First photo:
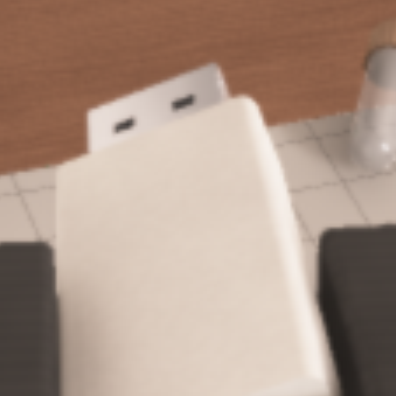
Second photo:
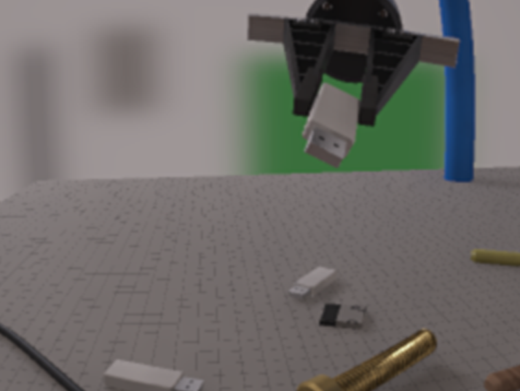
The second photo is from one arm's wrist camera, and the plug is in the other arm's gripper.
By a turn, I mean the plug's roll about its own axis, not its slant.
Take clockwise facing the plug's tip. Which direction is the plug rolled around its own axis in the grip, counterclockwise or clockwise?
Clockwise
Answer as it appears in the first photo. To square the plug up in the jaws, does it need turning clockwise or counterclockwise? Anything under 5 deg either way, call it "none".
Clockwise
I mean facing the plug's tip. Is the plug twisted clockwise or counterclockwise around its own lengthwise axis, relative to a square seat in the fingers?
Clockwise
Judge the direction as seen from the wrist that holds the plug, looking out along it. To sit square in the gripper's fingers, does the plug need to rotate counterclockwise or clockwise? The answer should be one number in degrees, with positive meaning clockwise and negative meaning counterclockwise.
20.2
